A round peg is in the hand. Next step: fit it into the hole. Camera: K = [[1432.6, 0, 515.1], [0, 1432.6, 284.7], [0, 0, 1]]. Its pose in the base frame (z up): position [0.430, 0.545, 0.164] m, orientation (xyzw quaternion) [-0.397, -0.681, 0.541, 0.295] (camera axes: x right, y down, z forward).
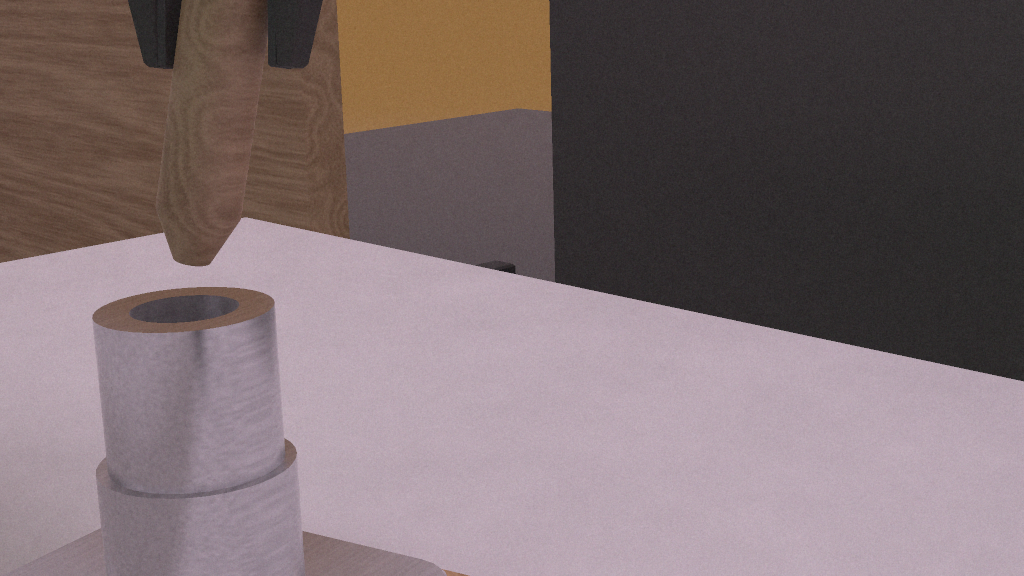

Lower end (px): (191, 260)
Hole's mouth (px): (184, 308)
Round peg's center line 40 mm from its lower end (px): (223, 28)
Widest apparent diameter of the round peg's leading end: 38 px
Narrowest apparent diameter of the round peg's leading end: 11 px
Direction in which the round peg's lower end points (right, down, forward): [-0.19, 0.94, 0.28]
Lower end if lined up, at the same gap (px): (181, 267)
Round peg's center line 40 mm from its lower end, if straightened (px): (172, 23)
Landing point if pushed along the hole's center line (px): (195, 300)
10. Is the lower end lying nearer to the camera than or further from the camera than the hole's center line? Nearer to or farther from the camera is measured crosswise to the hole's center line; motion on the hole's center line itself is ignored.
Further
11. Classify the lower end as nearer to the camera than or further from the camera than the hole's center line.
Further
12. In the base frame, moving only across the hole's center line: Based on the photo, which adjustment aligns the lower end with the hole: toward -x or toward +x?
+x
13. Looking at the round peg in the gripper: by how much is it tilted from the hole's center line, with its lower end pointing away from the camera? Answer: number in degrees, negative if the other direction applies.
6
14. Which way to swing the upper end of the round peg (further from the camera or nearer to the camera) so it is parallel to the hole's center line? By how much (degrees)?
Further, 6°
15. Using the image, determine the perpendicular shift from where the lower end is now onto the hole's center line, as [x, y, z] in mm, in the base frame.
[4.7, 1.9, 0.0]
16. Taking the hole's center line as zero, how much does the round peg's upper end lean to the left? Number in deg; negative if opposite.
-12
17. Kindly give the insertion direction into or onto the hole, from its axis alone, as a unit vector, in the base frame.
[0.00, 0.00, -1.00]
